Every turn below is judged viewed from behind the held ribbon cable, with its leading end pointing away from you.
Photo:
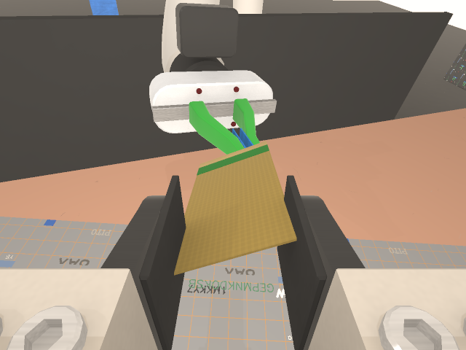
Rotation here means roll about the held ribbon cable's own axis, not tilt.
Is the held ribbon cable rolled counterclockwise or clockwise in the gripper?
Counterclockwise
